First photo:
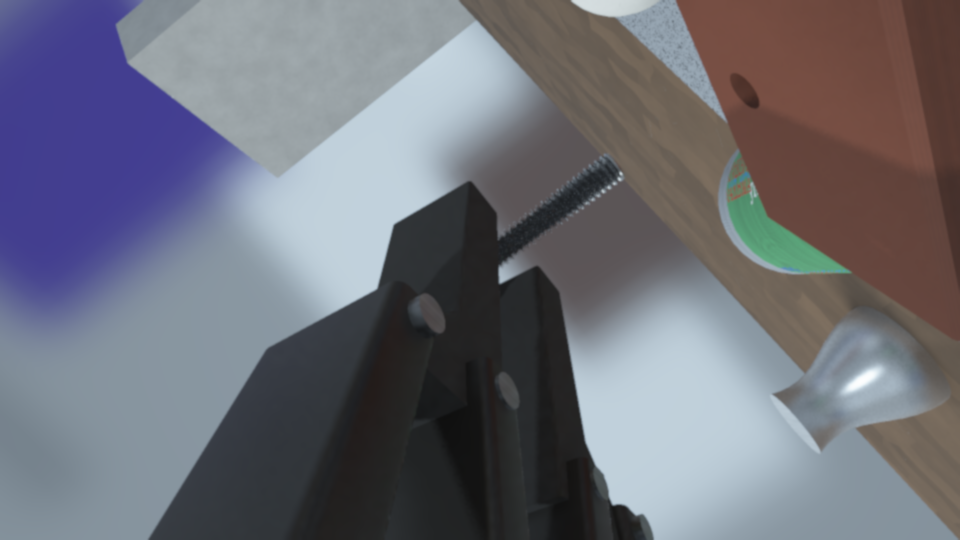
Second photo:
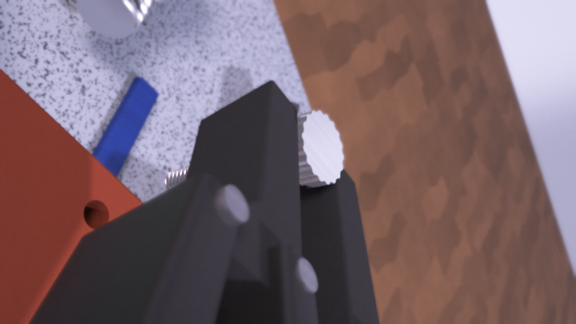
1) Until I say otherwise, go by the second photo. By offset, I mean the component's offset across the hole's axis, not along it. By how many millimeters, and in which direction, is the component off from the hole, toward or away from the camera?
4.0 mm away from the camera
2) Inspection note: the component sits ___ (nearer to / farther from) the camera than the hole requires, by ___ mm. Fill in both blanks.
Farther from, 4.0 mm
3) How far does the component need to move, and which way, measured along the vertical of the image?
2.7 mm toward the bottom
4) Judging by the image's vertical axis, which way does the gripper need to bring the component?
Down
